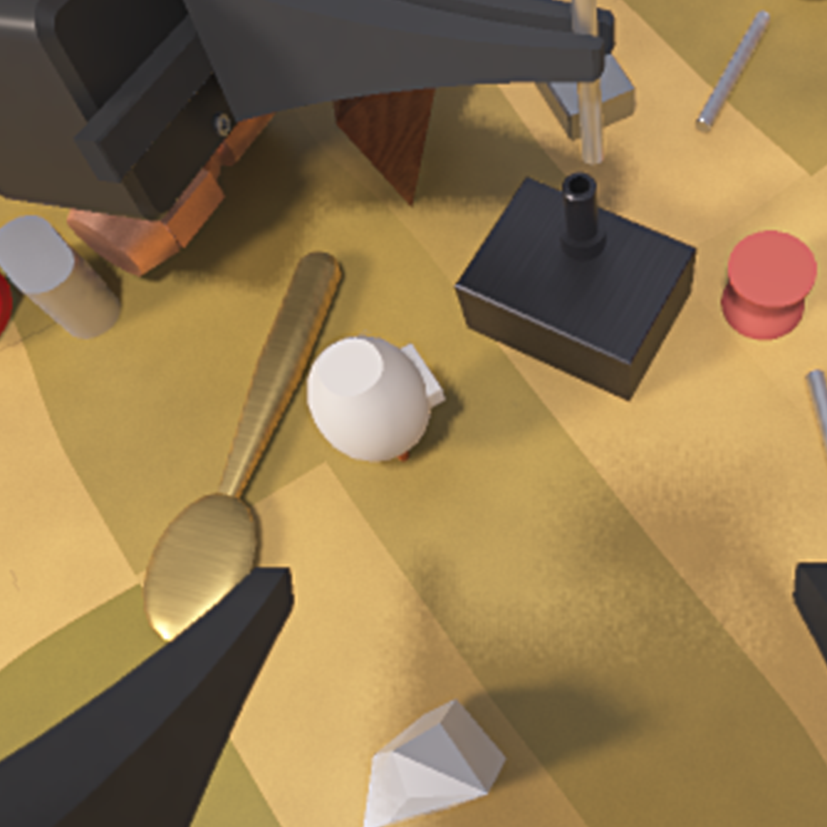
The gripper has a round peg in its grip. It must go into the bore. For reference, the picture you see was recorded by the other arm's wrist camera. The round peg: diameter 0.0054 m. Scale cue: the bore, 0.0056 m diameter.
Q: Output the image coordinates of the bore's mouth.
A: (579, 185)
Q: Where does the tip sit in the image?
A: (593, 158)
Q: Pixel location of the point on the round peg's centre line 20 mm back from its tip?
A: (588, 80)
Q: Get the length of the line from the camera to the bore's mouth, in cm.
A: 23.8 cm
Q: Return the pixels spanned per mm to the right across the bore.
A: 4.0
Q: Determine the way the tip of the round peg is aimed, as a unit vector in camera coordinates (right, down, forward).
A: [0.05, 0.54, 0.84]
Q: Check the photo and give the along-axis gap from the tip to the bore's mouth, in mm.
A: 8
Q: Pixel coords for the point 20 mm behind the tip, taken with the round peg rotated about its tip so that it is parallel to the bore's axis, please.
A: (590, 94)
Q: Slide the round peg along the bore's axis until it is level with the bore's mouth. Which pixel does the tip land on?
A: (594, 182)
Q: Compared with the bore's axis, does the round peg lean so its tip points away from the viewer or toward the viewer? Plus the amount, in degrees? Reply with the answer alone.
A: 14 degrees toward
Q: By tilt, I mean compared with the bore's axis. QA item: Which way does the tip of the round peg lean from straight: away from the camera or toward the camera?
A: The tip leans 14° toward the camera.
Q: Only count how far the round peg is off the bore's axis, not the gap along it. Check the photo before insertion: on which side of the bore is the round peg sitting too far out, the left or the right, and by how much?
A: The right, 4 mm
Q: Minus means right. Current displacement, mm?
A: -4 mm
